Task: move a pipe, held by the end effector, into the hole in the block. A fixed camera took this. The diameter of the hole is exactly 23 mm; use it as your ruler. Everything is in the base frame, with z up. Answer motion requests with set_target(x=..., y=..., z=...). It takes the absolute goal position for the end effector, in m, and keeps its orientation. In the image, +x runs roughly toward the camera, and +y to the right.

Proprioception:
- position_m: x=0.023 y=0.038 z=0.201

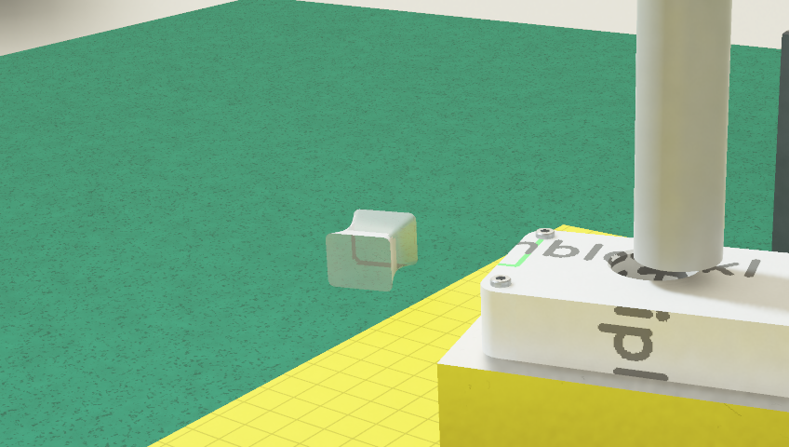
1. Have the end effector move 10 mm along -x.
set_target(x=0.013, y=0.038, z=0.201)
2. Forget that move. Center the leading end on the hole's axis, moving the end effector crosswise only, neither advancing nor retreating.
set_target(x=0.014, y=0.033, z=0.201)
